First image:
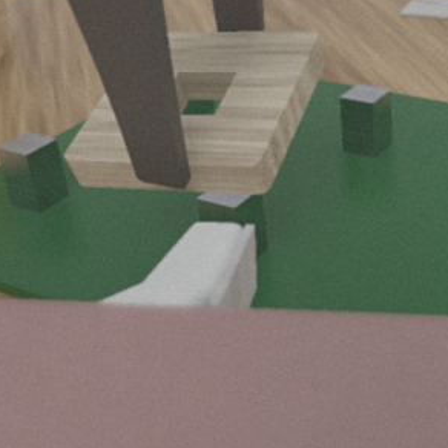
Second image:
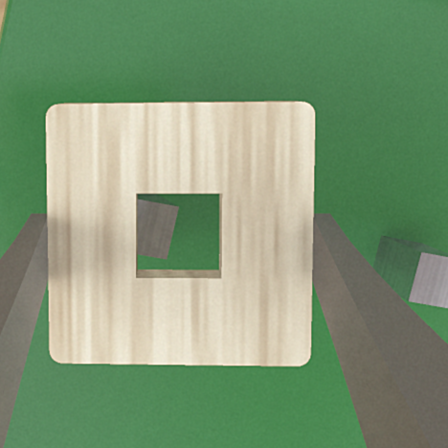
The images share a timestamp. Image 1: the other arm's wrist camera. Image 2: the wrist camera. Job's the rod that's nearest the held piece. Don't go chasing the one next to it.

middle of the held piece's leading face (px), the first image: (206,120)
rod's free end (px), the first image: (229,192)
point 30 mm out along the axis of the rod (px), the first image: (212,70)
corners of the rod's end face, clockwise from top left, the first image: (196,198), (224,178), (261,187), (234,208)
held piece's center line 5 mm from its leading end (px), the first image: (199,103)
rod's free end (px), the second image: (147,228)
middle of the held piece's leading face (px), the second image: (178,229)
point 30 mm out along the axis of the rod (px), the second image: (196,265)
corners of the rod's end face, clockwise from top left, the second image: (127,197), (178,206), (166,259), (115,250)
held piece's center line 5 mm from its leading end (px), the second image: (178,233)
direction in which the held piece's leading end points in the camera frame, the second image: [0.09, -0.13, 0.99]
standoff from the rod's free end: 17.6 mm
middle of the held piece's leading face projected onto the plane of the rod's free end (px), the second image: (150,210)
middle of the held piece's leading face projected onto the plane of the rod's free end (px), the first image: (216,190)

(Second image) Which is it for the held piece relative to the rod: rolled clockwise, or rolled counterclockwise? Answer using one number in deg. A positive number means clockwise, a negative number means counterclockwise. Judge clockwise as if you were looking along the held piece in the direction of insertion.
-12.8

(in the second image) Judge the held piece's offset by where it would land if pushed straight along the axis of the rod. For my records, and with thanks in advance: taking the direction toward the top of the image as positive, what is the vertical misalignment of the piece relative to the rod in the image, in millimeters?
+3.5 mm

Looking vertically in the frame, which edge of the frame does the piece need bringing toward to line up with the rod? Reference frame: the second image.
The bottom edge

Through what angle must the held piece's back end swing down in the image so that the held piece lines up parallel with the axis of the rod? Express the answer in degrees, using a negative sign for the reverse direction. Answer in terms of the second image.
3.8

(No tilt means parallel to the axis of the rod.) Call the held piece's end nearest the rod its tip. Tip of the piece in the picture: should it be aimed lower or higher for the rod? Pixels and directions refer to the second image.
higher

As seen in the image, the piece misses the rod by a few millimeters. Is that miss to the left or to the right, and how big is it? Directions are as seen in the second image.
To the right, 0.6 mm

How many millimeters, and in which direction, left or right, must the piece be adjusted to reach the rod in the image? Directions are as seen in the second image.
0.6 mm, left

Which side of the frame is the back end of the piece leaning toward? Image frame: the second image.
Left

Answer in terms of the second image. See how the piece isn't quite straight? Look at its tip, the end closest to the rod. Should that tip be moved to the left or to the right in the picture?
Left
